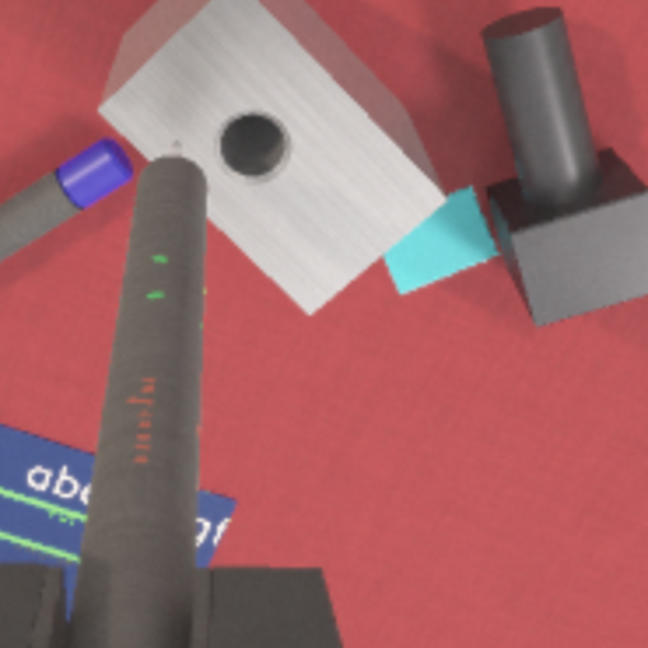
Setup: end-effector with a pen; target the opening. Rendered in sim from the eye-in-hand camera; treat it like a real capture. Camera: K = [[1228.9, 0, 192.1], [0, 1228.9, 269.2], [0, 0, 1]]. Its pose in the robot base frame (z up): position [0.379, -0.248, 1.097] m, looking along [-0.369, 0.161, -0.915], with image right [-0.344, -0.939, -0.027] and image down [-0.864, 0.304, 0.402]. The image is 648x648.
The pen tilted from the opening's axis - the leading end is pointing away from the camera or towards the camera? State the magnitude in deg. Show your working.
Leading end at [176, 143]
50 mm back along its center line: [162, 296]
If it were straight, that would be at [160, 271]
The difference has a component of 25.0 px away from the camera
At about 7.51 px/mm, that's 25.0 / 7.51 = 3.3 mm
Its rear end leans asin(3.3 / 50) = 4° that way, so its leading end points towards the camera
Final answer: Towards, 4 deg
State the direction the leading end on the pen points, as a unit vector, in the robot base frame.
[0.06, -0.02, -1.00]
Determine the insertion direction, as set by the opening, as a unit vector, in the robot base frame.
[0.00, 0.00, -1.00]
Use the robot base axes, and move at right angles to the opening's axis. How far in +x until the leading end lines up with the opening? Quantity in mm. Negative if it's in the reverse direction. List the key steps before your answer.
Move right ≈ 12.2 mm, along [-0.37, -0.93, 0.00]
Move away from the camera ≈ 2.5 mm, along [-0.93, 0.37, 0.00]
x: 12.2 × -0.37 + 2.5 × -0.93 = -6.8 mm
Final answer: -6.8
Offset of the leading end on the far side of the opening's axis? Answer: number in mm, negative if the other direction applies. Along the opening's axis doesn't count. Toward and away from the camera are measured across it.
-2.5
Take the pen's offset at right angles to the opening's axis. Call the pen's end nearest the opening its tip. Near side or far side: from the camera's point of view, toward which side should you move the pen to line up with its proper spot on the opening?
Far side
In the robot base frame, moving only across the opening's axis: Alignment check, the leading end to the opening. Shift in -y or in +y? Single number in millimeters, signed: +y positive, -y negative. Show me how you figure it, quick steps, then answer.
Move right ≈ 12.2 mm, along [-0.37, -0.93, 0.00]
Move away from the camera ≈ 2.5 mm, along [-0.93, 0.37, 0.00]
y: 12.2 × -0.93 + 2.5 × 0.37 = -10.4 mm
Final answer: -10.4
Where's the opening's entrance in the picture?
[252, 147]
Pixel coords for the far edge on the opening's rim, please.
[251, 178]
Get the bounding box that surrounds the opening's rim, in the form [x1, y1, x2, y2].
[220, 116, 285, 178]
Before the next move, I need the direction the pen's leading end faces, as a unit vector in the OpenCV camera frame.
[0.02, -0.46, 0.89]
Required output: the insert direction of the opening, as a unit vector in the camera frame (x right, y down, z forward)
[0.03, -0.40, 0.92]
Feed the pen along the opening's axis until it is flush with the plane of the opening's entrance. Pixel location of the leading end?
[178, 131]
